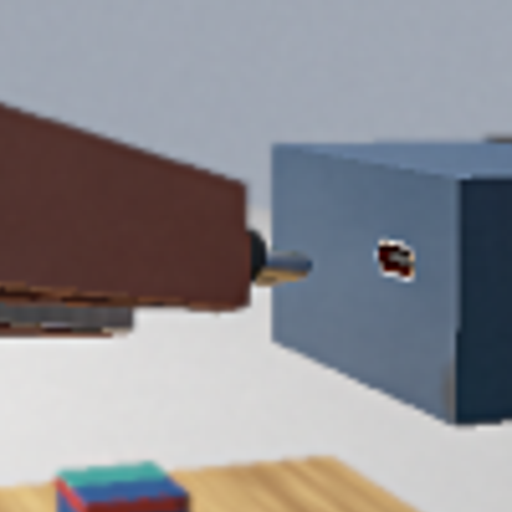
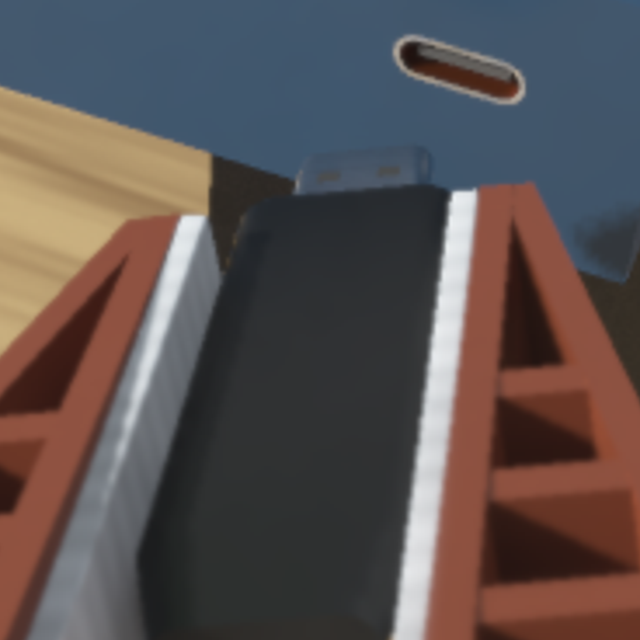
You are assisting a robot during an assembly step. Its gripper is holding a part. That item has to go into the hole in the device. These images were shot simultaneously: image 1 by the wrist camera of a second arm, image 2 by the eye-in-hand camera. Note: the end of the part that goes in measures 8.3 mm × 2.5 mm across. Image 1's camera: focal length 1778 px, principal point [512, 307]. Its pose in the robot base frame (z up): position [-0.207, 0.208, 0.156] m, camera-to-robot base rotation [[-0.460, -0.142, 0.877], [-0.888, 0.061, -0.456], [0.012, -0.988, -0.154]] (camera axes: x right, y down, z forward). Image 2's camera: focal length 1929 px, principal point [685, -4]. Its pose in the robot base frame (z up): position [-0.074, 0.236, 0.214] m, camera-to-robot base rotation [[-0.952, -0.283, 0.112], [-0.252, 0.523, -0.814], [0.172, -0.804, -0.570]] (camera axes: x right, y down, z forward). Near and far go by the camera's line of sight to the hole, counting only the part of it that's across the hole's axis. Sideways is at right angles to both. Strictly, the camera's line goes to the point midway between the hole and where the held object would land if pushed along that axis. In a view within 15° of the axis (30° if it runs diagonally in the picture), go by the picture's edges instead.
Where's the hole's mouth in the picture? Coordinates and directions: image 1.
[396, 260]
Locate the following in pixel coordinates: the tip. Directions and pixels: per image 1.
[286, 270]
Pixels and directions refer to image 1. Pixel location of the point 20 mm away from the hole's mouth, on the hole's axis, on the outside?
[200, 270]
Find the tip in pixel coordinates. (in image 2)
[367, 164]
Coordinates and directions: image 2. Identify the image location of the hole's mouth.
[459, 69]
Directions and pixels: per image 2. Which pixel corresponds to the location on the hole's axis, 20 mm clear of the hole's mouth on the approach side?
[340, 260]
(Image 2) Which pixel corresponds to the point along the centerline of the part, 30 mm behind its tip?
[301, 477]
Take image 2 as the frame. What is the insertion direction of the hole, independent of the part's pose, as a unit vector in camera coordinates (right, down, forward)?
[0.25, -0.52, 0.81]
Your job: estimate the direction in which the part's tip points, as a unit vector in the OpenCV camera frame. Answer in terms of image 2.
[-0.04, -0.43, 0.90]
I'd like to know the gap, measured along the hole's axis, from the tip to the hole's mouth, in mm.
10.7 mm
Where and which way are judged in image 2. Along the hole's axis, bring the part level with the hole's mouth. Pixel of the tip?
[429, 69]
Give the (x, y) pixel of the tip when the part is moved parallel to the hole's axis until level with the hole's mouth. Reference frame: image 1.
[388, 264]
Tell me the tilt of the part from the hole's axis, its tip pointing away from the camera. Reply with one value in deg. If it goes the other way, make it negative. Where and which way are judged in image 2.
15
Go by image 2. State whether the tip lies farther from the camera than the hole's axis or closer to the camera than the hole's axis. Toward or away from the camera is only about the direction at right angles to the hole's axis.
Farther
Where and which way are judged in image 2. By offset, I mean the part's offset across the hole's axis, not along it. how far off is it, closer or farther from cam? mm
farther, 1.4 mm
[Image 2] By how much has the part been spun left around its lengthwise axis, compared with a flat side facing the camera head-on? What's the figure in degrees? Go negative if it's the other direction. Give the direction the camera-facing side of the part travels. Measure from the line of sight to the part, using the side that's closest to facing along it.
19
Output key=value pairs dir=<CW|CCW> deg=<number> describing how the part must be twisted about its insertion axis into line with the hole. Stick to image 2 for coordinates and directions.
dir=CW deg=16
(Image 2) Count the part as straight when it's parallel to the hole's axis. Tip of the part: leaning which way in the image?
Left
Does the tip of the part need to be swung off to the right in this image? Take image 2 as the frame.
Yes.
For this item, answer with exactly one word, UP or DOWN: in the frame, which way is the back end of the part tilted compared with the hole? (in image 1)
UP
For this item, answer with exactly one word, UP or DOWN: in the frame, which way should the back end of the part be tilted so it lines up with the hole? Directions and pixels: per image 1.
DOWN
